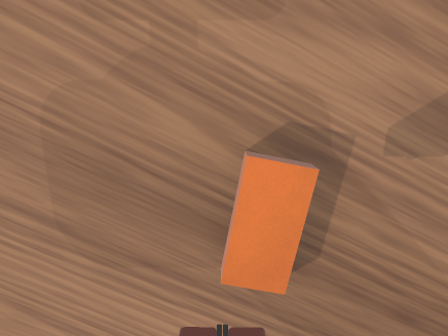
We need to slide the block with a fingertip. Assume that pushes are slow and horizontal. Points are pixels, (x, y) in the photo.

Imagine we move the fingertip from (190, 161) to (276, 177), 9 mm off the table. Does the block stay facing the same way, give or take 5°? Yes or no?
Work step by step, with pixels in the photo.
In the photo, it goes mostly right.
The center of mass is at (265, 224).
The push's line passes above the center of mass.
Pushing right, above the center of mass, turns it clockwise.
Answer: No
